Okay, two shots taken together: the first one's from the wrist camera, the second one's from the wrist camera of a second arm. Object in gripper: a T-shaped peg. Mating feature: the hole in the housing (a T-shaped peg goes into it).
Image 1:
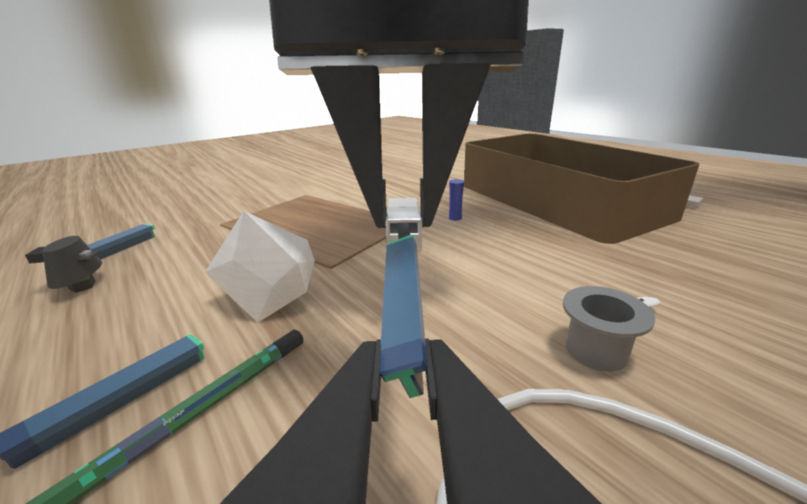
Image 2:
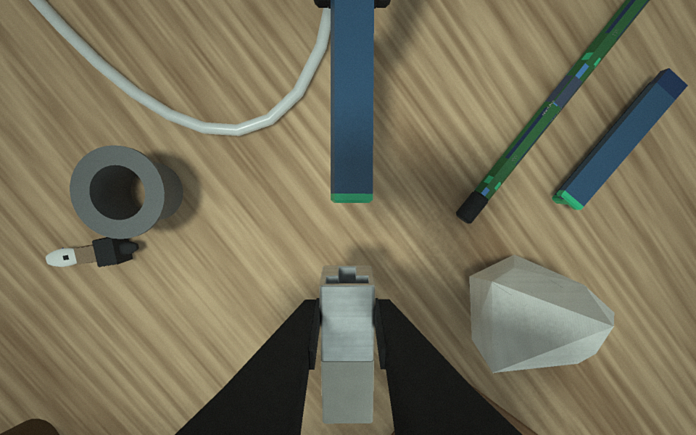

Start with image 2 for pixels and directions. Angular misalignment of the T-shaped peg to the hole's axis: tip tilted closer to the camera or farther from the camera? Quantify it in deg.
10 deg closer
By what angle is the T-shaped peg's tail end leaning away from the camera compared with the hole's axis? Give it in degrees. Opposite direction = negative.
10
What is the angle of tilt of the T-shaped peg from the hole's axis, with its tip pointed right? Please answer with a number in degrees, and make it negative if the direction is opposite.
0
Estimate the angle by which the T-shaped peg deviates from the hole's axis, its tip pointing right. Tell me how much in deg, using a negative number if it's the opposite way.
0
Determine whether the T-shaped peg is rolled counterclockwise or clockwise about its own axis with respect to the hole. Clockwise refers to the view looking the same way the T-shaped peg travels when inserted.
Counterclockwise
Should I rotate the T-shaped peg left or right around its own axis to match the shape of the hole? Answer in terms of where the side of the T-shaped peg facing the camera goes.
Left
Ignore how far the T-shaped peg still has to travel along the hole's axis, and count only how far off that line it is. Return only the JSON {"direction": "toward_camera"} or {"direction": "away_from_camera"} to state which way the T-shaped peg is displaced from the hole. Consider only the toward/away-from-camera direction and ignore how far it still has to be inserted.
{"direction": "toward_camera"}
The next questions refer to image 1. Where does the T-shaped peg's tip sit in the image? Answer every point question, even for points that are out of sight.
(404, 249)
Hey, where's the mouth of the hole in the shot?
(404, 236)
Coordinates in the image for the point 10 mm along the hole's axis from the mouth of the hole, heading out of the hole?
(404, 242)
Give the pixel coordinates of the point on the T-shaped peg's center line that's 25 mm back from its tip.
(405, 281)
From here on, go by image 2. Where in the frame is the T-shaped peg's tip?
(347, 202)
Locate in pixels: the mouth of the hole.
(347, 274)
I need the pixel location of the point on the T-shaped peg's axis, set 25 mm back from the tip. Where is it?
(347, 121)
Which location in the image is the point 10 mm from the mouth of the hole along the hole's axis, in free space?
(347, 246)
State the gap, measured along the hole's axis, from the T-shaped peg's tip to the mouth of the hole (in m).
0.025
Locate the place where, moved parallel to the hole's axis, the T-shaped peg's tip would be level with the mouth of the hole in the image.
(347, 276)
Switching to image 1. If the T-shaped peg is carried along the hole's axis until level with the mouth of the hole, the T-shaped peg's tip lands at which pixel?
(403, 232)
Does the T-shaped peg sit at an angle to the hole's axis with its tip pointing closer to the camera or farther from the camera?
Closer
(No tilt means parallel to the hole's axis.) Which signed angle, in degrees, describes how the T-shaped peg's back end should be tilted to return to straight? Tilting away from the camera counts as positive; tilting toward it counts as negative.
-10°
